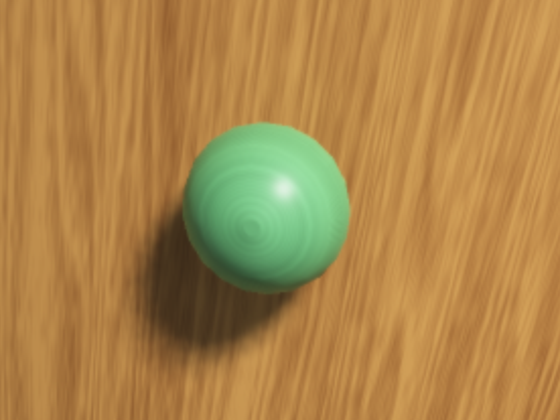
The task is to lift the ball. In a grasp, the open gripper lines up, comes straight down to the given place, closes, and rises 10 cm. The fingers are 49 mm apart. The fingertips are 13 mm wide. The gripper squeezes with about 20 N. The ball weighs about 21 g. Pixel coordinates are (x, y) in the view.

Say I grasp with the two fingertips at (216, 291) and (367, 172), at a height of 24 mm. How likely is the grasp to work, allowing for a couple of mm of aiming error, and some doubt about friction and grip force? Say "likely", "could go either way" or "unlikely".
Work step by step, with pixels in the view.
Way in: clear.
The fingers overlap it by 16 mm from their tips.
Width at the pads: 39 mm
Once gripped, the pads press on it about 15° from head-on.
Weight: about 21 g
Center of mass: (267, 210), 7 mm horizontally from the middle of where it's gripped
The pads can hold that.
Answer: likely
